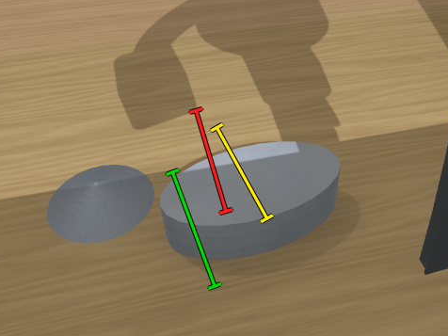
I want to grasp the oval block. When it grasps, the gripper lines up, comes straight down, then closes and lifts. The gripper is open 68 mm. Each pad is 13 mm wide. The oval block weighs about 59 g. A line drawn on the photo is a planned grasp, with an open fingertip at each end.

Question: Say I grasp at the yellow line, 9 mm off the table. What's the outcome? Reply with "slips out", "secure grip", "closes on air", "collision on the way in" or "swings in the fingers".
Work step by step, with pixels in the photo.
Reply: Open fingertips: (216, 127) and (266, 218)
Way in: a finger hits the oval block at (252, 203).
Answer: collision on the way in
